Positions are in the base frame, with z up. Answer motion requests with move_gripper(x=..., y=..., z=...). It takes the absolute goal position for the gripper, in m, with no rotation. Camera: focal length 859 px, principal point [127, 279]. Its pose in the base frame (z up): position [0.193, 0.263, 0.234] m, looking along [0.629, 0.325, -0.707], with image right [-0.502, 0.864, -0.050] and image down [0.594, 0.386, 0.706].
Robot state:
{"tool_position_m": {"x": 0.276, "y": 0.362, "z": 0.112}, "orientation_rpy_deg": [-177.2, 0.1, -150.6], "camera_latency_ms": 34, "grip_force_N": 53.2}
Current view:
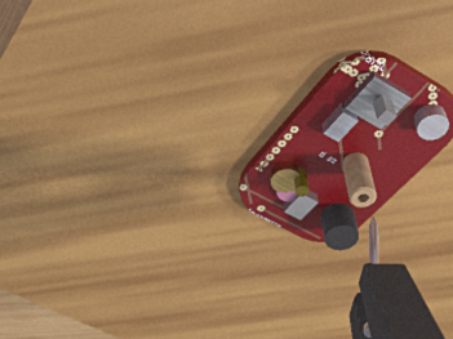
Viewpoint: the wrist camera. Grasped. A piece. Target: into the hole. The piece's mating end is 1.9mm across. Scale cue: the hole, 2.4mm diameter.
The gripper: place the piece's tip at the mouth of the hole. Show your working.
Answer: Now at {"x": 0.276, "y": 0.362, "z": 0.112}
Move by {"x": -0.002, "y": -0.004, "z": -0.002}
x: 0.276 - 0.002 = 0.274
y: 0.362 - 0.004 = 0.358
z: 0.112 - 0.002 = 0.110
Answer: move_gripper(x=0.274, y=0.358, z=0.110)
